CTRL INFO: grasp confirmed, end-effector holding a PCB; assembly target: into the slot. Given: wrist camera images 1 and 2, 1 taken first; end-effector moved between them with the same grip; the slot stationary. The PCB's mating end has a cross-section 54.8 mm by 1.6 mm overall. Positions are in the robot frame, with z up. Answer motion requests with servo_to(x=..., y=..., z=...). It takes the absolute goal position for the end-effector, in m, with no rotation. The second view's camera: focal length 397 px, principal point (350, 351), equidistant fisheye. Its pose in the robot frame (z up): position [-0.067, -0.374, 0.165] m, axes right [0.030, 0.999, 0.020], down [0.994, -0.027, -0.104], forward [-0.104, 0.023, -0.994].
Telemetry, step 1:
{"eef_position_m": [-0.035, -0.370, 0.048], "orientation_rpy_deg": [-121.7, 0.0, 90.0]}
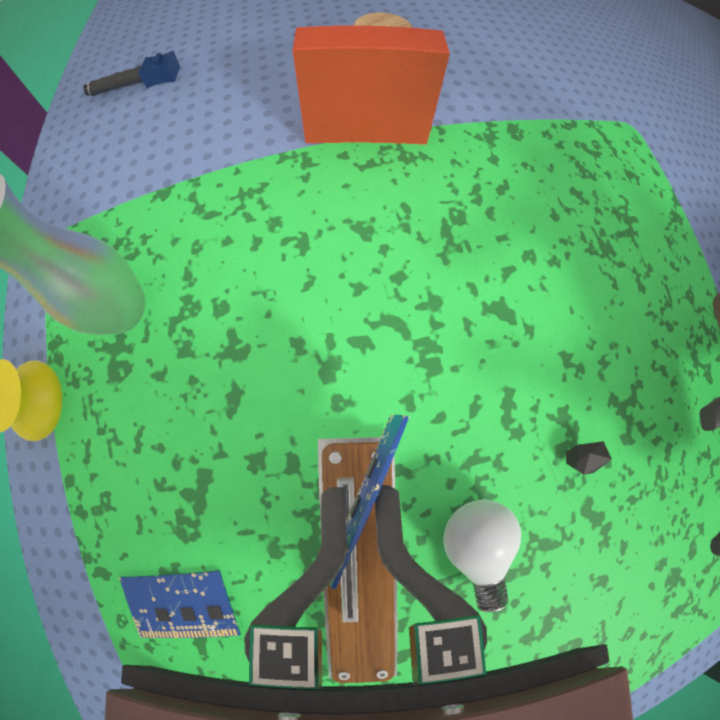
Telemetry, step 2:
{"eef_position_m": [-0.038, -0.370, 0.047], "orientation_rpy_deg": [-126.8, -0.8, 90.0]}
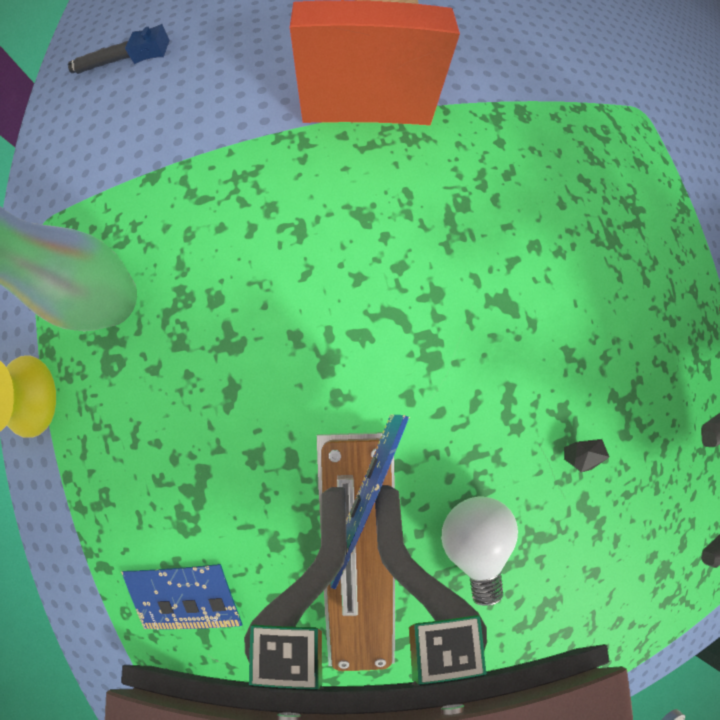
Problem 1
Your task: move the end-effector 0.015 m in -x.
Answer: servo_to(x=-0.053, y=-0.370, z=0.047)
